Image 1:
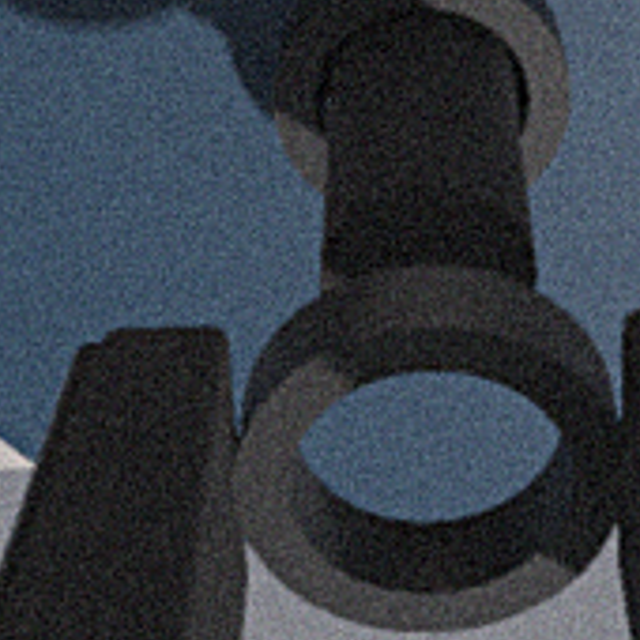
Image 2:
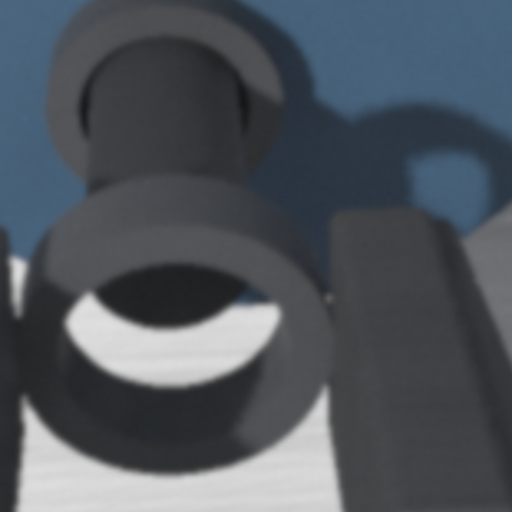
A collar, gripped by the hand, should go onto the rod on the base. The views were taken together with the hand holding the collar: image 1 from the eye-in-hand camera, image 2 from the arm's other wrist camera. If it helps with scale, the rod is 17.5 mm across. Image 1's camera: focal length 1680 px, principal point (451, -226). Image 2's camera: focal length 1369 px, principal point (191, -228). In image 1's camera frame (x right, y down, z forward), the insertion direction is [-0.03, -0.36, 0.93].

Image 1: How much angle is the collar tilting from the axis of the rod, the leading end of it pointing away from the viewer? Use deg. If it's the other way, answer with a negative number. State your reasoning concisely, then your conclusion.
If it were straight, the collar would be seen about 42° from end-on
It's seen about 42° from end-on
Its rear end leans 42 - 42 = 0°
Answer: 0

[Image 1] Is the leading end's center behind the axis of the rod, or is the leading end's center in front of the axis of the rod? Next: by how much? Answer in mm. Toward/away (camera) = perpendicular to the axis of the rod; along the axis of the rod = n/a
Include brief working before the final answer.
Image 1: leading end at (428, 416), rod at (428, 278)
Image 2: leading end at (172, 298), rod at (168, 262)
Let g be the gap along the axis, d the offset away from image 1's camera, and s the offset to the right in image 1
s ≈ -0.3 mm
In image 1 it looks 10.0 mm out along the axis: 0.62 g + 0.79 d = 10.0
In image 2 it looks 3.2 mm out along the axis: 0.65 g - 0.76 d = 3.2
Solving: g = 10.3 mm, d = 4.6 mm
Answer: behind, 4.6 mm

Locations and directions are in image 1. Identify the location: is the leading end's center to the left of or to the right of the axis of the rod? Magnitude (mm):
left, 0.3 mm
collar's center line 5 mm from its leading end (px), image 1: (430, 466)
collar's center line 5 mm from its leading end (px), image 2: (174, 339)
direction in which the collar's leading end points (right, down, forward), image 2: [-0.03, -0.36, 0.93]
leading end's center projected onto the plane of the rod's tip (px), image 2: (170, 224)
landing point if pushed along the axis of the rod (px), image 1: (426, 325)
